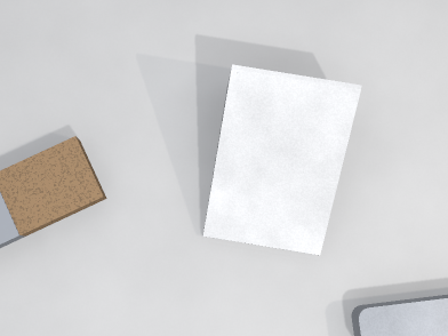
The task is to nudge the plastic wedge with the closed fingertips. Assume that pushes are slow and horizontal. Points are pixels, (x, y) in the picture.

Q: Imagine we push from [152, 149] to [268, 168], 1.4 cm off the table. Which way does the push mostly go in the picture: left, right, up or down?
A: right

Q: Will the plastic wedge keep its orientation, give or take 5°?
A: No.
